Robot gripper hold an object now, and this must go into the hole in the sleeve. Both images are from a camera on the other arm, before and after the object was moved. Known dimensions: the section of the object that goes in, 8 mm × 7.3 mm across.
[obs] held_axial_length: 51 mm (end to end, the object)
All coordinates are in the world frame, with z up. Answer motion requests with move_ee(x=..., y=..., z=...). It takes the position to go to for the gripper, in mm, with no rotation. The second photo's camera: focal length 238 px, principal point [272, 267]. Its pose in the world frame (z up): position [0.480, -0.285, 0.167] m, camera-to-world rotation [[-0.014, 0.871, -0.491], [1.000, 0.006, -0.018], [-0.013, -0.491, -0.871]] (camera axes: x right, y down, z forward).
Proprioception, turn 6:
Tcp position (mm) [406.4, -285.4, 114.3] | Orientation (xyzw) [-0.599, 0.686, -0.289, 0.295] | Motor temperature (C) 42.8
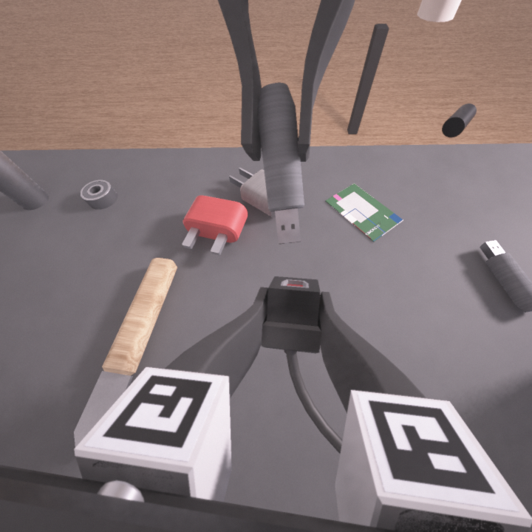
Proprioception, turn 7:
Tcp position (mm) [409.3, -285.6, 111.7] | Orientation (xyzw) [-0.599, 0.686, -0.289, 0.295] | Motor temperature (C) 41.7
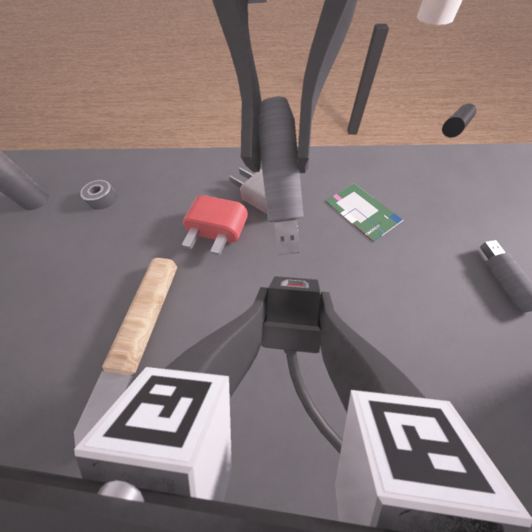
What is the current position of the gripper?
[409.3, -285.6, 111.7]
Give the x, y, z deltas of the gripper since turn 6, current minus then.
[2.9, -0.2, -2.6]
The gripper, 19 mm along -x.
move_ee(x=390.3, y=-285.6, z=111.7)
